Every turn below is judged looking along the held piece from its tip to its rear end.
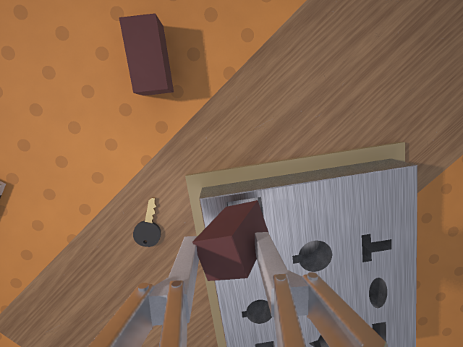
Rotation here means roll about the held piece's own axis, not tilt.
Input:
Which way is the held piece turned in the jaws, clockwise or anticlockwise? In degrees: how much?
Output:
18.1° clockwise
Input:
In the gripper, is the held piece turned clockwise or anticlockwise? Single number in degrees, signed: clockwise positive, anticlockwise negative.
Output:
18.1
